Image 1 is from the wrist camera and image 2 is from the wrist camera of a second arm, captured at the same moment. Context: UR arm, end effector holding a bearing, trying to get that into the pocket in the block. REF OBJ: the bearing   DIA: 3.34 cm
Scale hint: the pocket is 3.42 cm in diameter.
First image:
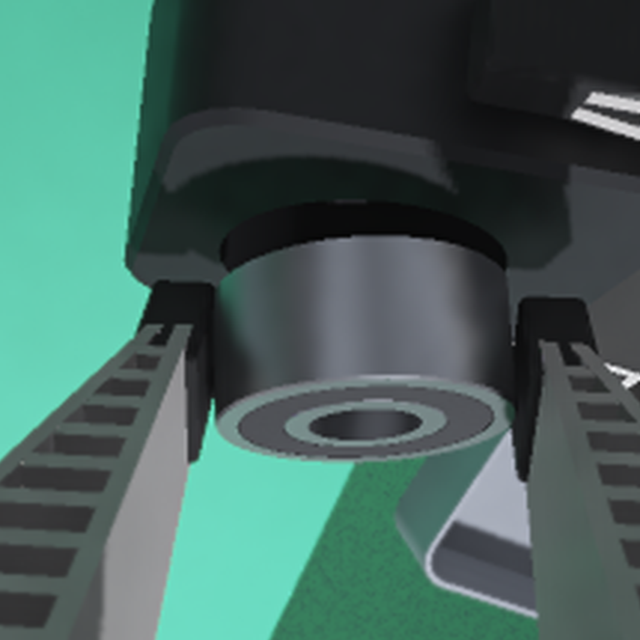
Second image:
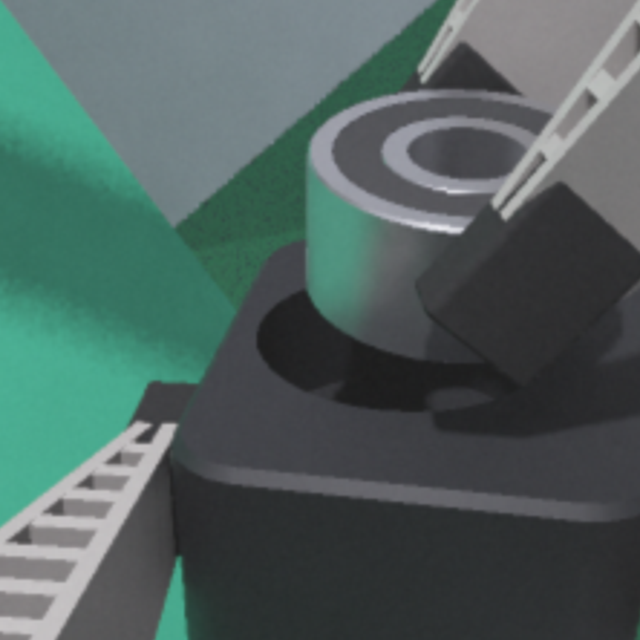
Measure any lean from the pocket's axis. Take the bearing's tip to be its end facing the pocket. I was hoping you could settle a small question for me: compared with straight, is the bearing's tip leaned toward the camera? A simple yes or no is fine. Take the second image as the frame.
No
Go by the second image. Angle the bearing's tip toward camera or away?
toward
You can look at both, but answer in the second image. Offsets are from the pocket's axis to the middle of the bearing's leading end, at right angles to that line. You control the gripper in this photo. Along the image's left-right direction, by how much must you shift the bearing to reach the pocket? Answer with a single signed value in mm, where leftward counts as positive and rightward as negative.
+5.3 mm
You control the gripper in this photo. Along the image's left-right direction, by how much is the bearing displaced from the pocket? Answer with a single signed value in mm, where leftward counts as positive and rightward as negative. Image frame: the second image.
-5.3 mm
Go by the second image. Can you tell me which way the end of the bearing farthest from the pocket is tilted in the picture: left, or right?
Right
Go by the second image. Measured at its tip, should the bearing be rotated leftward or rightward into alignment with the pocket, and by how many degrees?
Rightward, 2°
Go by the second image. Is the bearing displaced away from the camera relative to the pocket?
Yes
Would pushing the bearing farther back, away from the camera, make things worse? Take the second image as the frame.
Yes
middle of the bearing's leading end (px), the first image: (359, 298)
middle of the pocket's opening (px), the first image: (361, 263)
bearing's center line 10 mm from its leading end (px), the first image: (362, 382)
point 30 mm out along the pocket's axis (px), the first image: (347, 508)
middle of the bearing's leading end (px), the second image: (453, 279)
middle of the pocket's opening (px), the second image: (403, 335)
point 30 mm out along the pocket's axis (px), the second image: (416, 68)
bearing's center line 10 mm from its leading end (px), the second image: (462, 197)
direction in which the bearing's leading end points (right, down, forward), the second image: [0.00, 0.74, 0.67]
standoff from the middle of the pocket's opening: 6.7 mm
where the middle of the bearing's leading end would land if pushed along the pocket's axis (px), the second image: (450, 332)
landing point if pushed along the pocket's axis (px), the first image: (362, 244)
